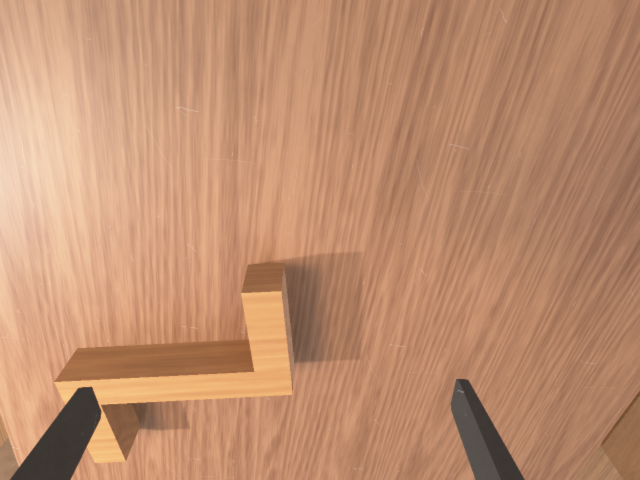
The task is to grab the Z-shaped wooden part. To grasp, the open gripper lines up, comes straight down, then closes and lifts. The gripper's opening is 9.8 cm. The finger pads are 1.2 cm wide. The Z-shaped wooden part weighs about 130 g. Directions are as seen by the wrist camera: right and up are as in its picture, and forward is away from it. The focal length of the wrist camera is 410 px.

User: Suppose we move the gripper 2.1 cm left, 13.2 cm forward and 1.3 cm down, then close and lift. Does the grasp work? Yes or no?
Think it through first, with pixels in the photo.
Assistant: Open fingertips: (182, 334) and (347, 331)
Their height above the table: 4.2 cm
Way in: clear.
Between the pads: nothing. They close 1.0 cm short of it.
Answer: No

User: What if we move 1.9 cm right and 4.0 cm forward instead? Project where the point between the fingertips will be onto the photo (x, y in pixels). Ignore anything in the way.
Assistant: (338, 354)

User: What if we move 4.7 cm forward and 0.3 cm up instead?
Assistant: (289, 342)

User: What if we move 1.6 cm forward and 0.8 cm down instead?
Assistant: (282, 399)

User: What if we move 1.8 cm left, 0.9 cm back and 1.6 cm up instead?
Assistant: (202, 345)

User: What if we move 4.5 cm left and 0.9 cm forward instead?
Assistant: (128, 384)

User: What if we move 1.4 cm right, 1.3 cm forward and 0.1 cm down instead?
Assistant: (325, 382)

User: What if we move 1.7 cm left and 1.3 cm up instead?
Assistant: (216, 346)

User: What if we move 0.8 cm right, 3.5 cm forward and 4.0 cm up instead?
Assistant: (308, 247)
